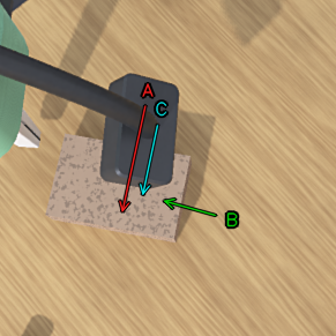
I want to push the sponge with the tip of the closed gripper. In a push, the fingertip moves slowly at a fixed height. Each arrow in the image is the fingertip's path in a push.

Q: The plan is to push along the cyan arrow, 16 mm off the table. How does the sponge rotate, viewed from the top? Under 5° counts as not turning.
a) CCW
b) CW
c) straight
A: b
